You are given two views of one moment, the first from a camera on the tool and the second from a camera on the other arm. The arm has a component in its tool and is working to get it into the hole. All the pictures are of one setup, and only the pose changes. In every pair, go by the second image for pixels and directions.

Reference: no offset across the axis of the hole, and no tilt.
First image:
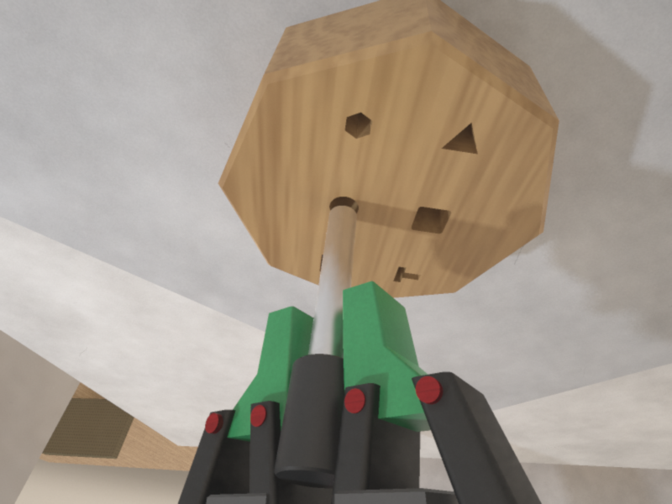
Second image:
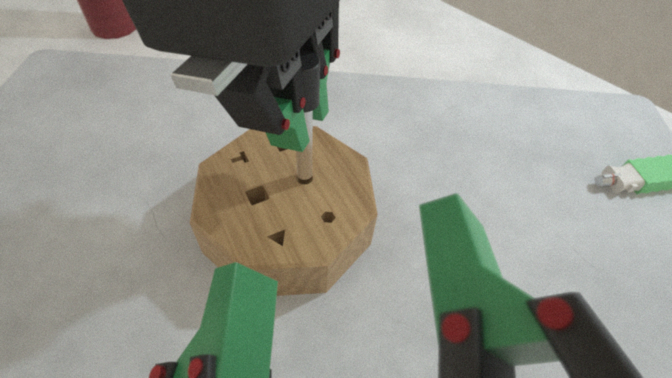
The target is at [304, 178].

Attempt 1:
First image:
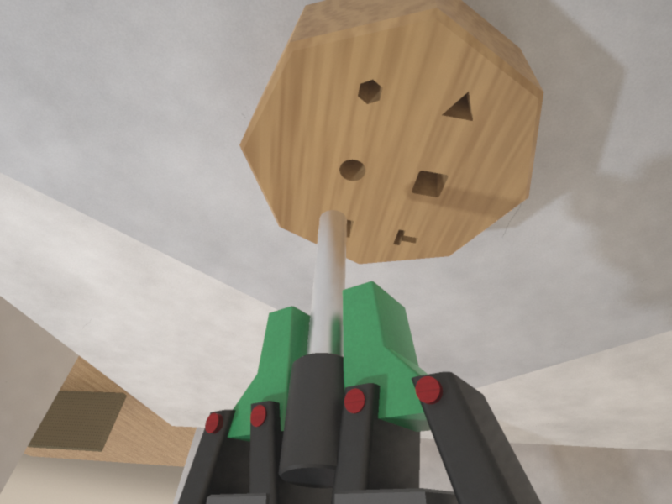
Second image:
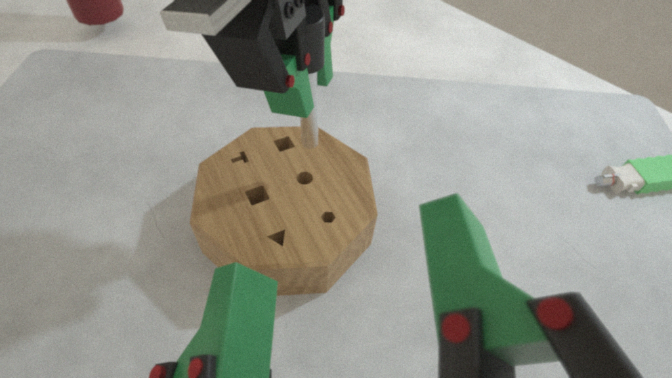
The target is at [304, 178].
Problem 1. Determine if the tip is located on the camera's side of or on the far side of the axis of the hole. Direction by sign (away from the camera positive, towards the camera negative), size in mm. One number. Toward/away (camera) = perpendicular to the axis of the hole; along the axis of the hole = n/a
+3.7
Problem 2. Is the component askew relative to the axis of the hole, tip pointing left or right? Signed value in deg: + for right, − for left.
+1
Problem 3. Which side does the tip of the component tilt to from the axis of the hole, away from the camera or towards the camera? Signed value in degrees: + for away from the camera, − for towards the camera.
+4
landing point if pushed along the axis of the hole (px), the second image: [310, 173]
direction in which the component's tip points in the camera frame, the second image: [-0.02, 0.56, 0.83]

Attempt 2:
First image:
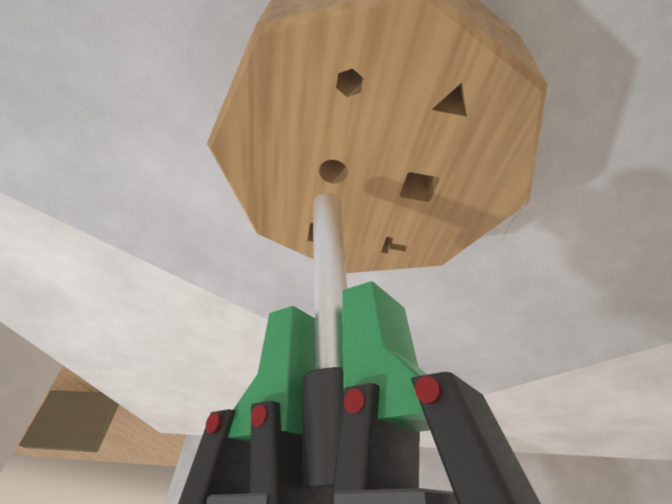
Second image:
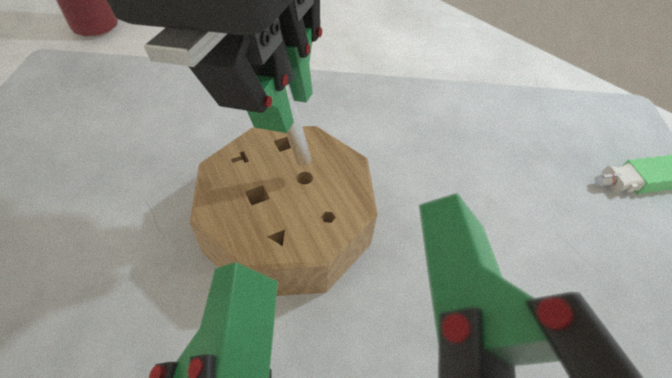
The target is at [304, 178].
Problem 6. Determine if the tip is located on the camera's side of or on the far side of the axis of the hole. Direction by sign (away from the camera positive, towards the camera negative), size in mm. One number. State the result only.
+1.4
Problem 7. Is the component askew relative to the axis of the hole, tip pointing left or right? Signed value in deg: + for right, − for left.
+12
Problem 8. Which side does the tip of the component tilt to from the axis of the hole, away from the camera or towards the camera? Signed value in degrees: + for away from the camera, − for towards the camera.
-5
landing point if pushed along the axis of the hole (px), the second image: [304, 176]
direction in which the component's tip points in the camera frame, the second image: [0.17, 0.66, 0.73]

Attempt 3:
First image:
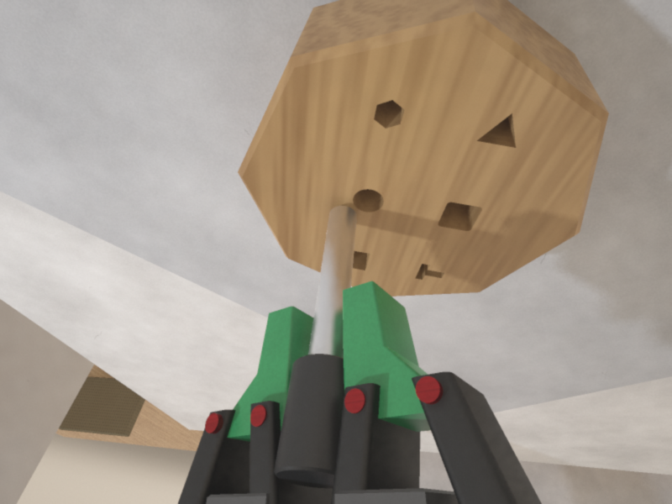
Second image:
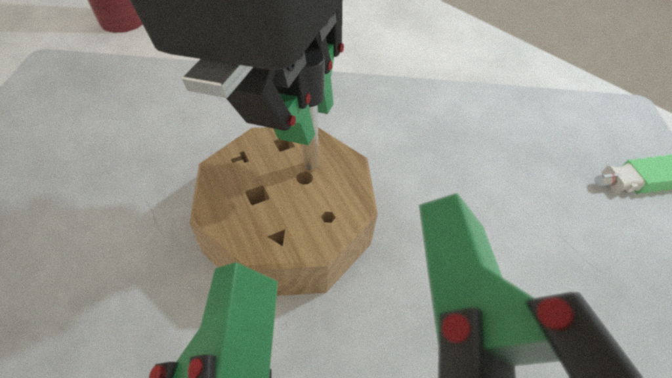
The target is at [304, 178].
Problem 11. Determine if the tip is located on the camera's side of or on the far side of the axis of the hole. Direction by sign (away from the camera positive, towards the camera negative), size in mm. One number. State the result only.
+8.7
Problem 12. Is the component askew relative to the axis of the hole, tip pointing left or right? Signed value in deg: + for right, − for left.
+1
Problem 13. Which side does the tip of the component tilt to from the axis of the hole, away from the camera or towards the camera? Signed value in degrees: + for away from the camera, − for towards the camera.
+3
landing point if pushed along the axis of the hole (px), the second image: [310, 166]
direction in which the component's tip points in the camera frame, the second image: [-0.03, 0.58, 0.82]

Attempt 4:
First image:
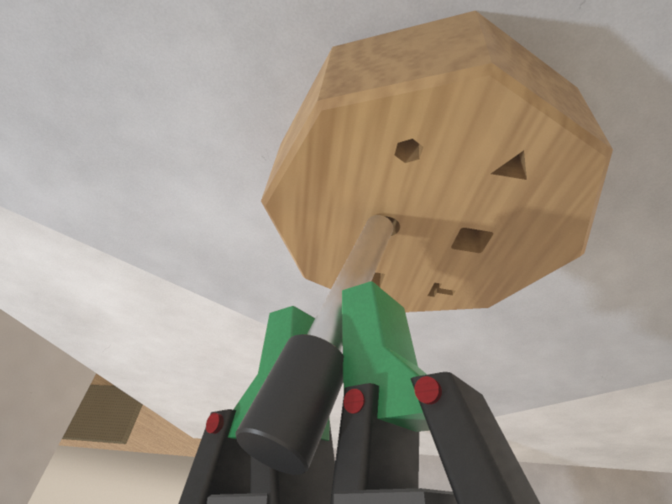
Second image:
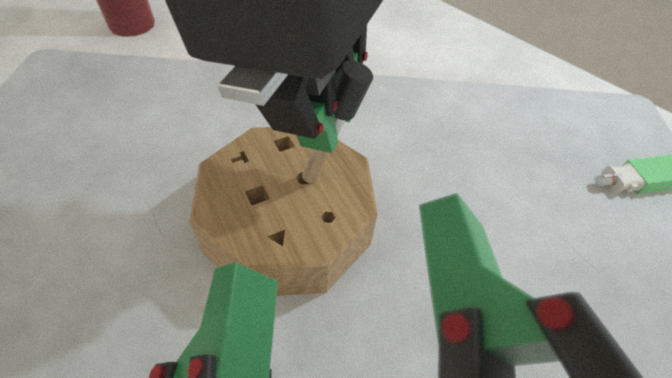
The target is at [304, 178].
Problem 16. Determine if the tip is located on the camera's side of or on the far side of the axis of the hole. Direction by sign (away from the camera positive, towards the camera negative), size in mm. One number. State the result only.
-0.8
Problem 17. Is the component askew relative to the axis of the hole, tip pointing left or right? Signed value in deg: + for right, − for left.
-17
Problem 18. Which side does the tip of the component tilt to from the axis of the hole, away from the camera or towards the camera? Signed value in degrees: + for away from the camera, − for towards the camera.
0
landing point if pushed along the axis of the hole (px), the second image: [308, 179]
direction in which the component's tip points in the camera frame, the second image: [-0.33, 0.60, 0.73]

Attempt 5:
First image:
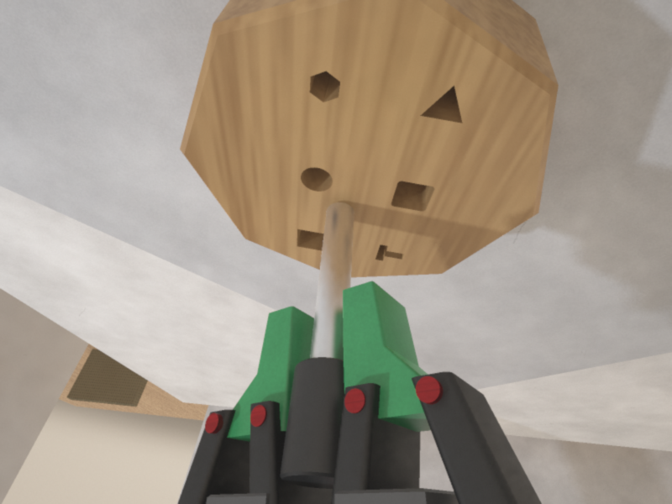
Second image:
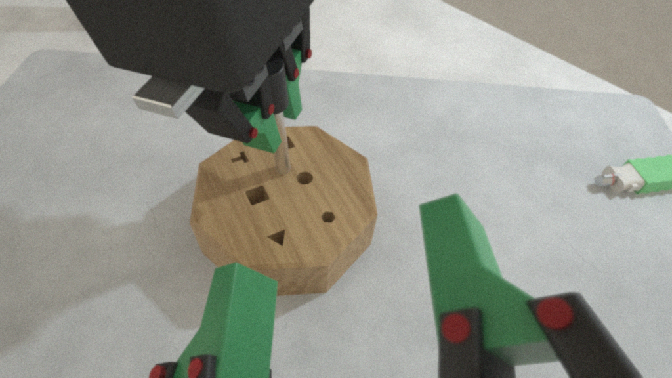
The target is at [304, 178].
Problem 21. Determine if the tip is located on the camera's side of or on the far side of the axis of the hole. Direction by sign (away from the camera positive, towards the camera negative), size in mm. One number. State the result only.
+7.1
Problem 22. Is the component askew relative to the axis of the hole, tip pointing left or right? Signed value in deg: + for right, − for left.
+3
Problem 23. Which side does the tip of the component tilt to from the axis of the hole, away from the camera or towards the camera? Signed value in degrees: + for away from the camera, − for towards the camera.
+4
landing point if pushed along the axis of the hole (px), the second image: [283, 169]
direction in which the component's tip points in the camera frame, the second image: [-0.01, 0.55, 0.84]
